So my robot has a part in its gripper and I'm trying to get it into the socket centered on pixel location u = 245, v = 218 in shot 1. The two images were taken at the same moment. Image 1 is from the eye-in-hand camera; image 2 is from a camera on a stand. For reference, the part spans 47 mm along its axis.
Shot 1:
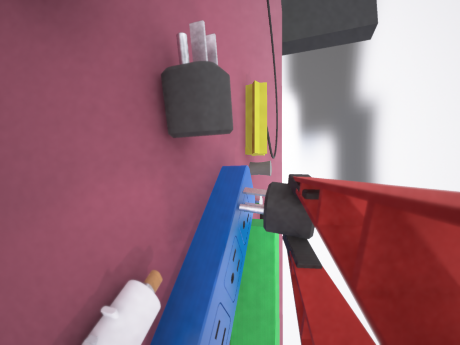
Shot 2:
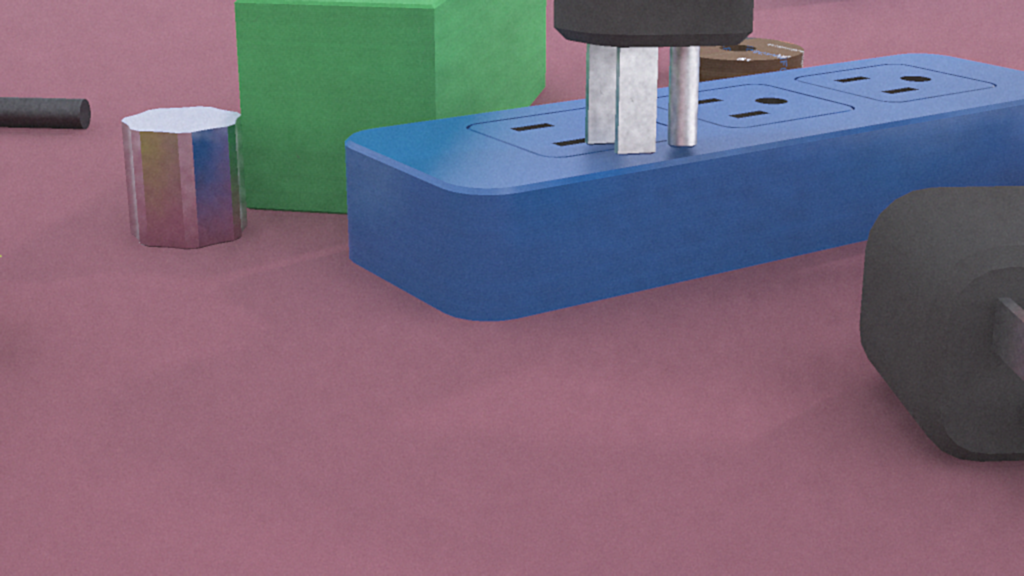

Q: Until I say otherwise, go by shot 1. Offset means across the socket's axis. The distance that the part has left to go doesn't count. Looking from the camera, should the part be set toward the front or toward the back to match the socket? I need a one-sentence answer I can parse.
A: It should be set toward the back.
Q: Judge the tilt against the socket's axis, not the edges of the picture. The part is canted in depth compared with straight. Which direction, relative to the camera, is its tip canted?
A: Toward the camera
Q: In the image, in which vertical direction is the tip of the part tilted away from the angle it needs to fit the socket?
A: Up
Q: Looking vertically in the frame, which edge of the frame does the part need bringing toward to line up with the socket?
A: The bottom edge
